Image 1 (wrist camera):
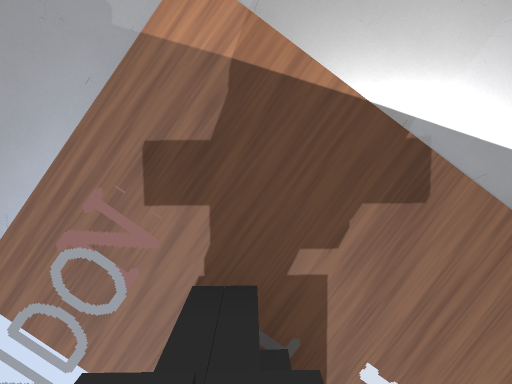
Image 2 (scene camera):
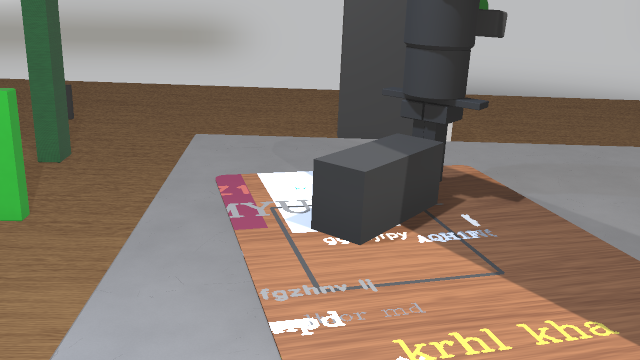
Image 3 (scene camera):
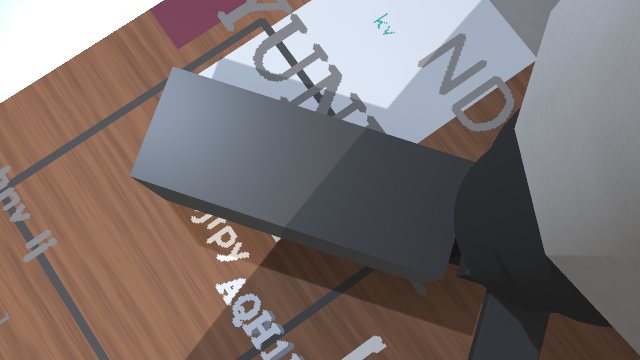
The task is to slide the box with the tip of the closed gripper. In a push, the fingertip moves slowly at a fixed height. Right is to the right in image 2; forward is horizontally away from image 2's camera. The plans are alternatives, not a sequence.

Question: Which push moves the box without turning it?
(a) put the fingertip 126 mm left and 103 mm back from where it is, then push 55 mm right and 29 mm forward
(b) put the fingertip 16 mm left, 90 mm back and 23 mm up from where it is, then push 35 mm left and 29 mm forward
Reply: (b)
